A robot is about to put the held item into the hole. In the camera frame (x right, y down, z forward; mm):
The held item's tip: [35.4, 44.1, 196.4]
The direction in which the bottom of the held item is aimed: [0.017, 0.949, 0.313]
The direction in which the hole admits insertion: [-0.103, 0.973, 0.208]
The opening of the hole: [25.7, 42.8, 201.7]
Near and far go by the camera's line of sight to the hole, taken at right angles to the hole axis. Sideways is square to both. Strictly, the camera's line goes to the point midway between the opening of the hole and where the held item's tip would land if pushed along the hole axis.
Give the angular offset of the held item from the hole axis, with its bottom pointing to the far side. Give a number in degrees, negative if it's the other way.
8
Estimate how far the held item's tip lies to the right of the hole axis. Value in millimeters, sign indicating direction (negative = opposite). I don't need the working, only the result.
10.5
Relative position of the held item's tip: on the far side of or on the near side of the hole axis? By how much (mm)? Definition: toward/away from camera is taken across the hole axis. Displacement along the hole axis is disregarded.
near side, 3.3 mm
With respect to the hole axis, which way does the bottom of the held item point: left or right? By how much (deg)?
right, 5 degrees
